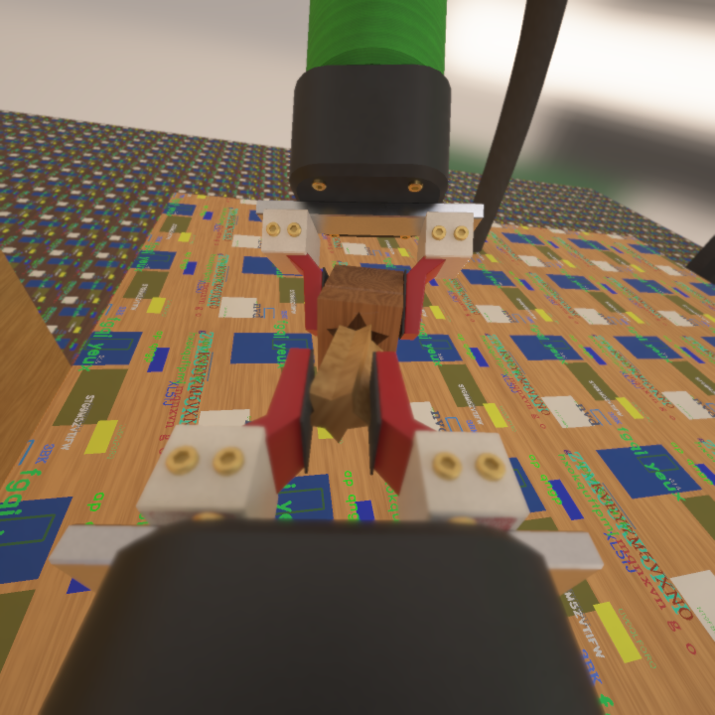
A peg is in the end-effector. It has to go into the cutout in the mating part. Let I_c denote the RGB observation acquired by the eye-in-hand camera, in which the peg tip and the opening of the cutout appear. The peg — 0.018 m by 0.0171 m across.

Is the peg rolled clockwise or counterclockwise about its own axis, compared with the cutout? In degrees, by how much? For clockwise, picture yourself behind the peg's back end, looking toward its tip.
26° clockwise

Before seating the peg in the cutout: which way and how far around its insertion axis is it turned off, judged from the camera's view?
clockwise 26°

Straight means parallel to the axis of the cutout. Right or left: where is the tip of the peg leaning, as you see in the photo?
right

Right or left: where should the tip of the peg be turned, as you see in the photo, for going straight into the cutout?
left

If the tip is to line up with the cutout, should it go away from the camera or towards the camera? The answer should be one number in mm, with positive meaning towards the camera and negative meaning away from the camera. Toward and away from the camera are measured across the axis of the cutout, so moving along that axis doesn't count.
0

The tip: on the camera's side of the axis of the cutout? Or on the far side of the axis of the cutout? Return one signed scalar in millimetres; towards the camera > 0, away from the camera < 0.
0

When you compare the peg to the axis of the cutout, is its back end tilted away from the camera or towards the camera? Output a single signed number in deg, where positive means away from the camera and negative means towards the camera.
-3

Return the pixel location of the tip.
(357, 344)

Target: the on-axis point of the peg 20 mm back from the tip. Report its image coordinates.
(347, 374)

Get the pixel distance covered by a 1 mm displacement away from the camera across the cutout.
2.4

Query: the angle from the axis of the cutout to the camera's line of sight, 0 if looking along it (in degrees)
32

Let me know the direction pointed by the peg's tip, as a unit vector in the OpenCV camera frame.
[0.15, -0.51, 0.85]

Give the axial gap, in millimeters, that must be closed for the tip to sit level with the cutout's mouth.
2 mm

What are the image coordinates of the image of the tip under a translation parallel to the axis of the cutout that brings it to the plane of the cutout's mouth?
(358, 341)
